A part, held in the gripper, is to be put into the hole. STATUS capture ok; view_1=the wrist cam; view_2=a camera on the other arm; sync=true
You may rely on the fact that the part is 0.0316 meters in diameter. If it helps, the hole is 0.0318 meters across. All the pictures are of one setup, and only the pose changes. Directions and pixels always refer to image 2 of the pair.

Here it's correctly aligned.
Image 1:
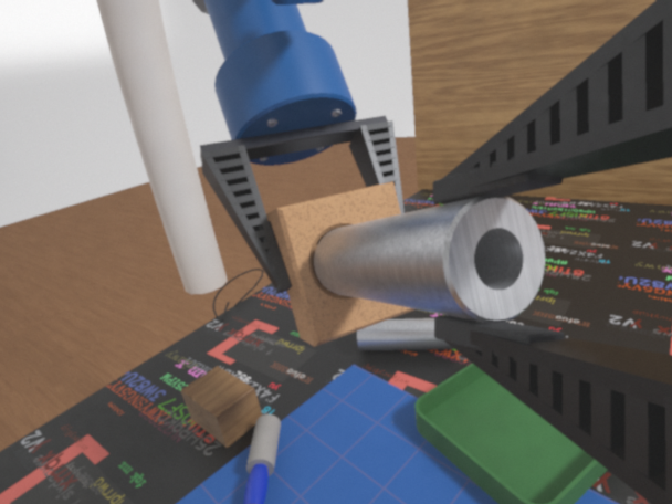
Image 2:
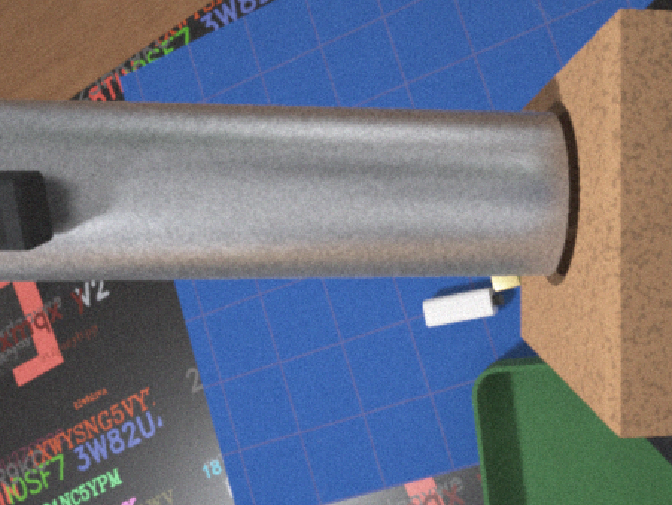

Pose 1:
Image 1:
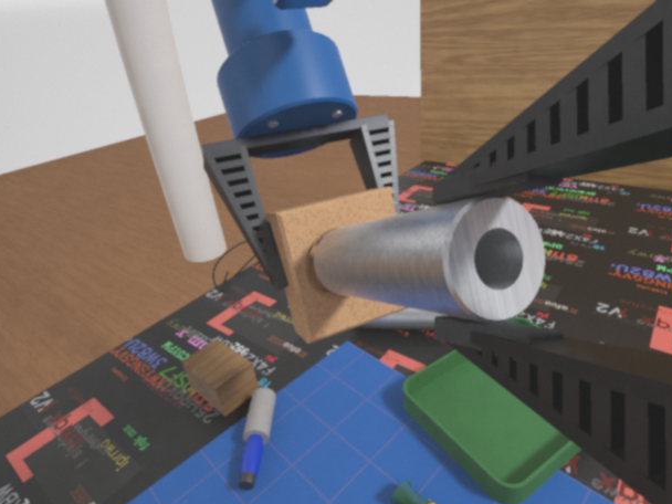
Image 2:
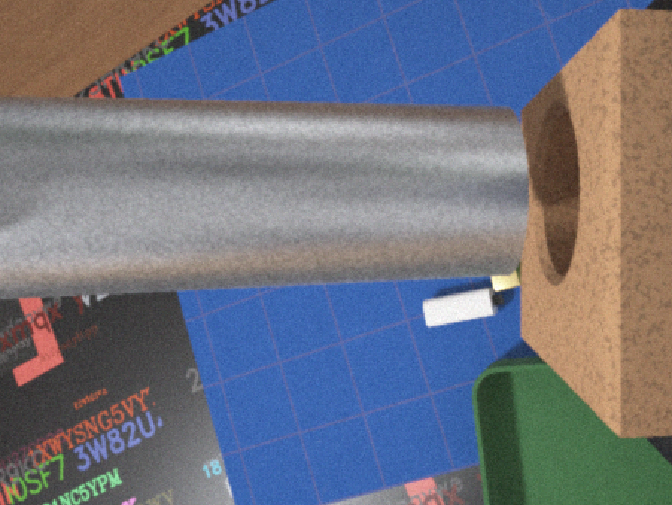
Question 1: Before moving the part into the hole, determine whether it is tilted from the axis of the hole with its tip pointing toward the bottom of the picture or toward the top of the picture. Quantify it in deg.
1° up
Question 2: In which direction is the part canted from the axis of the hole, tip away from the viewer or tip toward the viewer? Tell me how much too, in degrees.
6° away
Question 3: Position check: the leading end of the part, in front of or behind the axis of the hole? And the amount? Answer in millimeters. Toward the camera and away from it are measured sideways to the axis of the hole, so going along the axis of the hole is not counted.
3 mm in front
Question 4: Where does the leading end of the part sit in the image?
[503, 191]
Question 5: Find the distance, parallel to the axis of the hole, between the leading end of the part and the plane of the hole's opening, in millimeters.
10 mm

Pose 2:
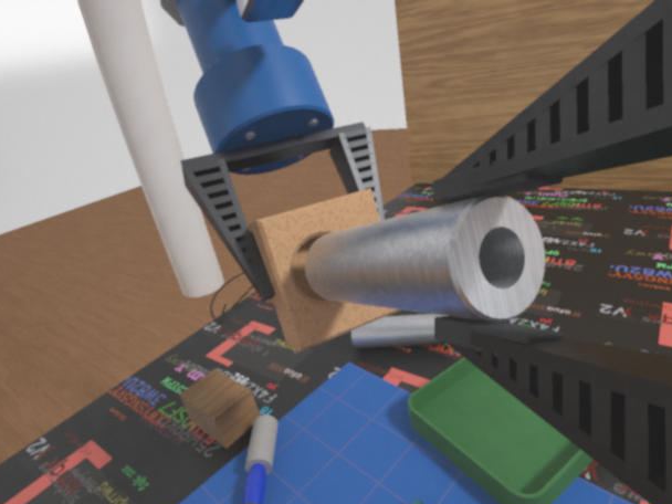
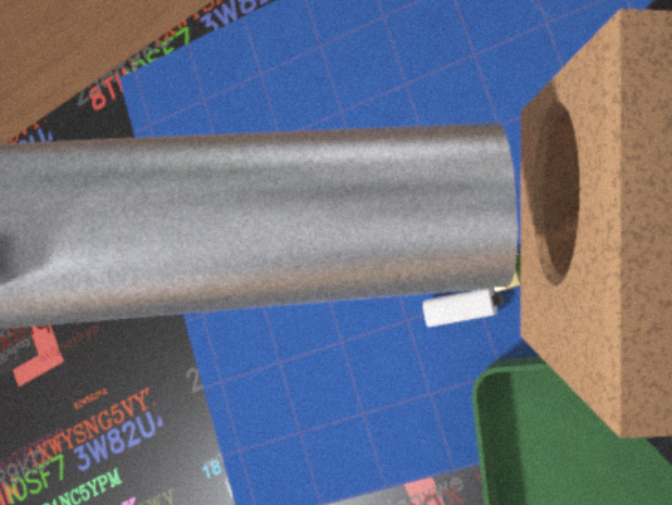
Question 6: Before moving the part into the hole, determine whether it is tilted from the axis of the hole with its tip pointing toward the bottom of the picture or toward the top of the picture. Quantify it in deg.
4° up
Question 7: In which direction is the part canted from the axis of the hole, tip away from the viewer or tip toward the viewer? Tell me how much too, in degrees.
1° away
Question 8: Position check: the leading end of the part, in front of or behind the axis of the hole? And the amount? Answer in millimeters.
0 mm
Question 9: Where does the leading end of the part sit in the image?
[500, 205]
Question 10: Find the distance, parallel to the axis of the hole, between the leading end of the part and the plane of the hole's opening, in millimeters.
10 mm

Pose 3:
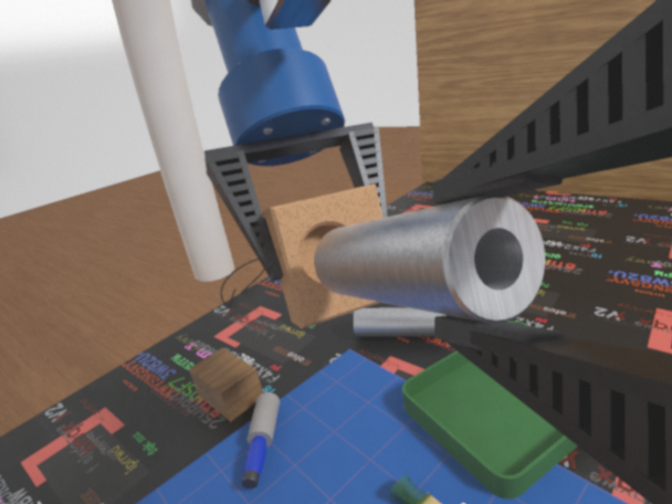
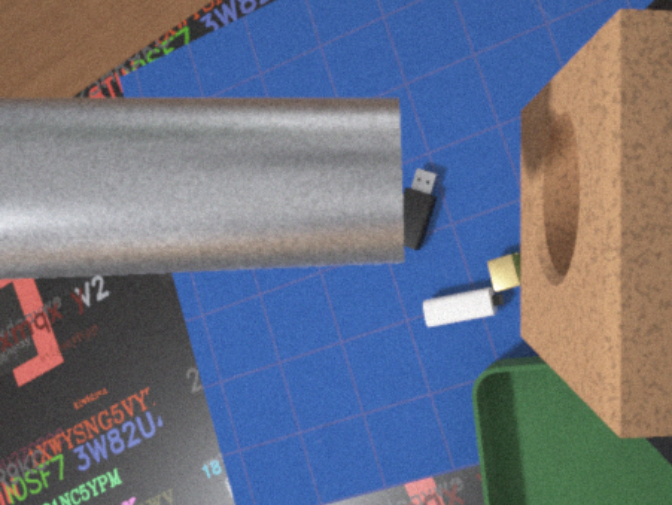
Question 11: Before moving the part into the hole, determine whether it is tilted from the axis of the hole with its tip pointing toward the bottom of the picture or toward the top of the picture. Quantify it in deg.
2° up
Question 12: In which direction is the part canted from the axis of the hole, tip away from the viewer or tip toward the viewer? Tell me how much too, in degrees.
1° away
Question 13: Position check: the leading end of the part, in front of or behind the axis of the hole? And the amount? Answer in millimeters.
2 mm behind
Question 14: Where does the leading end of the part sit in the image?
[401, 181]
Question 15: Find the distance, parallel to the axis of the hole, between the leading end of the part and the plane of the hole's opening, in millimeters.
29 mm

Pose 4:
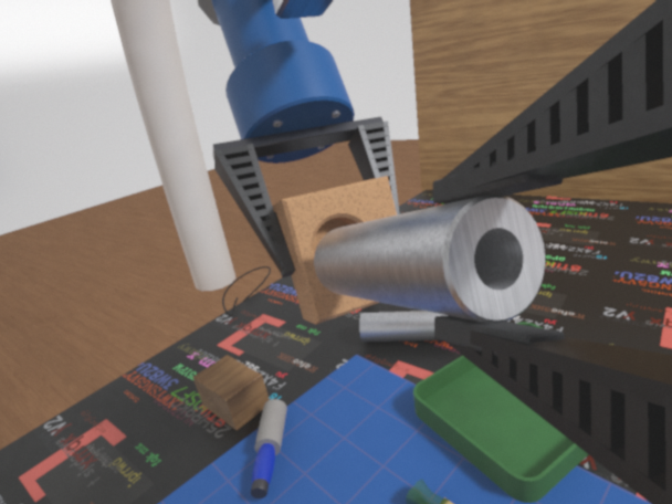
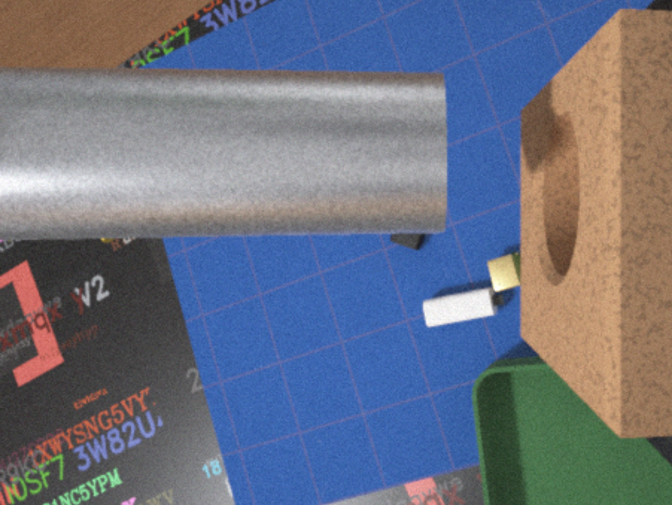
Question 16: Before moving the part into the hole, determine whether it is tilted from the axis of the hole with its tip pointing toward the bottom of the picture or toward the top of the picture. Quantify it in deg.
1° up
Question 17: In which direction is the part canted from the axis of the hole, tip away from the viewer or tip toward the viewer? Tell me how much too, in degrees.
1° toward
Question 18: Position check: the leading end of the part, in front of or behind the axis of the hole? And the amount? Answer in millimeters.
6 mm behind
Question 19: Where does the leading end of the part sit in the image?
[442, 153]
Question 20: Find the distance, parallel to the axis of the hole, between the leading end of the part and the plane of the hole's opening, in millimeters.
21 mm

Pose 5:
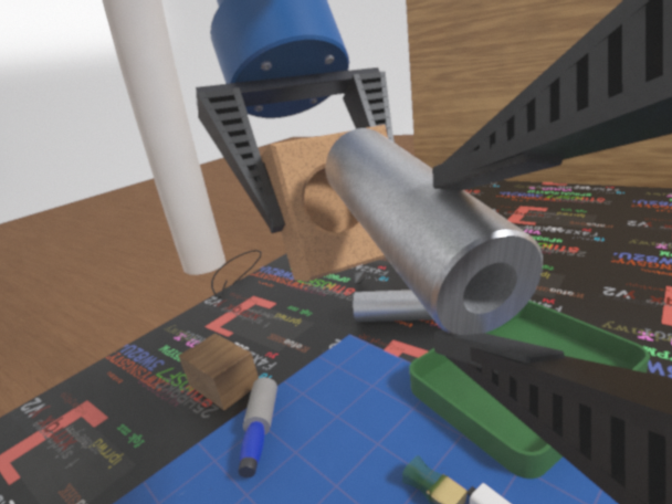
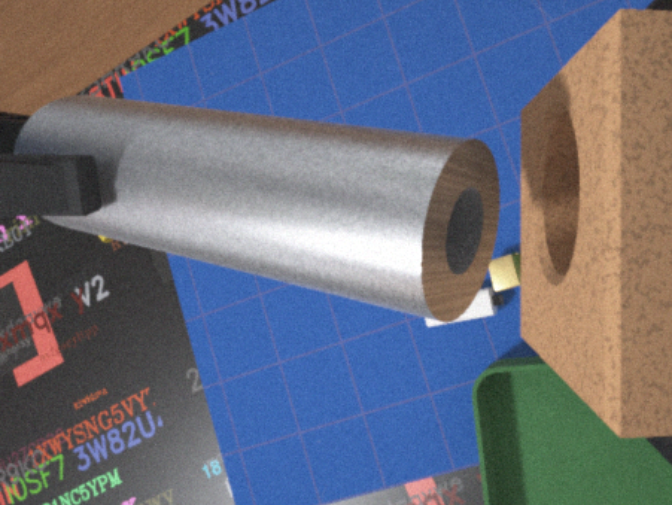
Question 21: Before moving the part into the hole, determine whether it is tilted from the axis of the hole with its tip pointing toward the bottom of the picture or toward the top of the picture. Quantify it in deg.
9° down
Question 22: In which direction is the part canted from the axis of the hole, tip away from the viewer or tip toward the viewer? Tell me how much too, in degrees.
29° toward
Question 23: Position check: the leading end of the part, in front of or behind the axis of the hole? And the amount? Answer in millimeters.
11 mm in front
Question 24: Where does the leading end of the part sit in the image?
[465, 231]
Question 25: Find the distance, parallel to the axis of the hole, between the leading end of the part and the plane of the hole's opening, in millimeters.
18 mm
